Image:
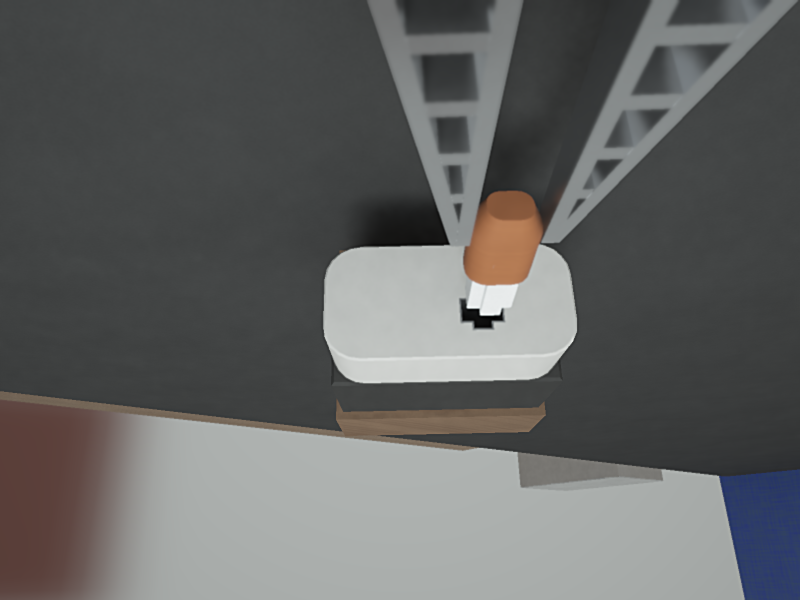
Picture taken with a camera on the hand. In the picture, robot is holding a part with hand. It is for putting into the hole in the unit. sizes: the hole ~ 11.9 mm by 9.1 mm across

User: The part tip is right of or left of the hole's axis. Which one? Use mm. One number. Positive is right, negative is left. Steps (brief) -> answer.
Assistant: Leading end at (487, 297), hole at (481, 310)
Gap along the axis ≈ 12.6 mm
Pushed straight in, it lands at (482, 314)
Its miss has a component of 1.6 px right
Scale that way ≈ 3.51 px/mm
Offset = 1.6 / 3.51 = 0.5 mm
=> 0.5

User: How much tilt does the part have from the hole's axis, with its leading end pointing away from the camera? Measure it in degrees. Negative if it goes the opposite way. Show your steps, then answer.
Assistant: If it were straight, the part would be seen about 24° from end-on
It's seen about 33° from end-on
Its back end leans 33 - 24 = 9° away from the camera, so its leading end points towards the camera
=> -9

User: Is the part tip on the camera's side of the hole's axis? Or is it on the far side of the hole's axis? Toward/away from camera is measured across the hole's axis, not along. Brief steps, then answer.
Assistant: Leading end at (487, 297), hole at (481, 310)
Gap along the axis ≈ 12.6 mm
Pushed straight in, it lands at (482, 314)
Its miss has a component of 4.0 px towards the camera
Scale that way ≈ 3.22 px/mm
Offset = 4.0 / 3.22 = 1.2 mm
=> camera's side

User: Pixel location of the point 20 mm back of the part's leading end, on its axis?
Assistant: (498, 253)

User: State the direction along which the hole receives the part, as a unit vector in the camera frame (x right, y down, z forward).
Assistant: [0.01, 0.38, 0.93]

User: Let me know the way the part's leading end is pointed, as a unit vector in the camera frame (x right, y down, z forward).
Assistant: [-0.02, 0.53, 0.85]

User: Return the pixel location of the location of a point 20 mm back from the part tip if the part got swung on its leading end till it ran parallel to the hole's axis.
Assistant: (497, 265)

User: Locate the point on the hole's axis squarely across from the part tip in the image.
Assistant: (487, 293)

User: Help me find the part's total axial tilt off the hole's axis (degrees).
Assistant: 10
